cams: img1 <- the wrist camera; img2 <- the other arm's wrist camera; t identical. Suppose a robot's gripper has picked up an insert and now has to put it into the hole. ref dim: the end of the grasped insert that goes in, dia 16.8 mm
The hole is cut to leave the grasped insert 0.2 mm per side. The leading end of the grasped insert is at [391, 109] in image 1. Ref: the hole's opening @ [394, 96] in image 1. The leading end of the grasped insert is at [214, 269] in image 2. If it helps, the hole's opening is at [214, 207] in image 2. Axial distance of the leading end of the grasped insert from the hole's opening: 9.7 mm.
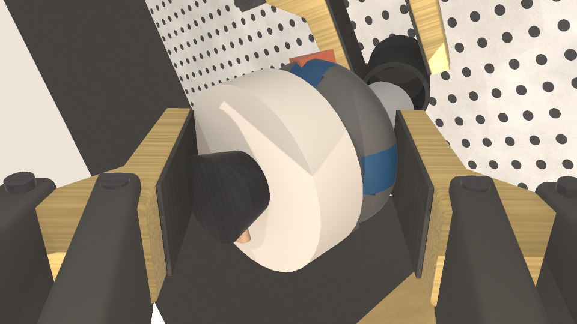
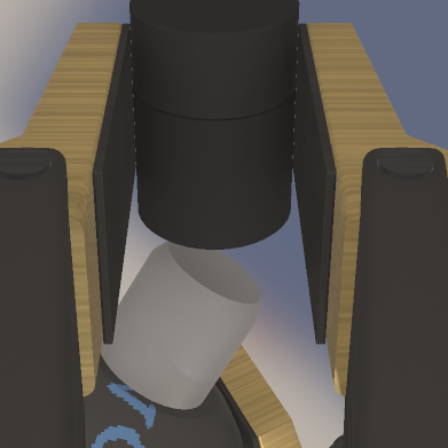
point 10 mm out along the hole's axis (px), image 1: [391, 109]

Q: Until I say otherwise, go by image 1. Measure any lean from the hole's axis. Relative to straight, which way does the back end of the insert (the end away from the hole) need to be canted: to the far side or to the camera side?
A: Camera side

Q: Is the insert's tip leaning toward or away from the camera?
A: It's leaning toward the camera.

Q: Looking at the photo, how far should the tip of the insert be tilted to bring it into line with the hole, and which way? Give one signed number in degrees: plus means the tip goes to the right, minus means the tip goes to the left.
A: -32.4°

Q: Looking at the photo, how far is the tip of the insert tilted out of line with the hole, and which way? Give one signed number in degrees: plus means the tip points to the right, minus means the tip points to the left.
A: 32.4°
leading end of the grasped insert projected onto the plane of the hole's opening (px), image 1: [394, 96]
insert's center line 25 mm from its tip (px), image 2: [122, 412]
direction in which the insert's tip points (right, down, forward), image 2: [0.51, -0.82, -0.25]
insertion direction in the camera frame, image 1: [0.23, -0.47, 0.85]
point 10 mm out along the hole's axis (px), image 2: [214, 271]
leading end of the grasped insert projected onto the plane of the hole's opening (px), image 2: [214, 207]
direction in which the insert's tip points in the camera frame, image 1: [0.72, -0.36, 0.60]
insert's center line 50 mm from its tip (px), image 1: [247, 181]
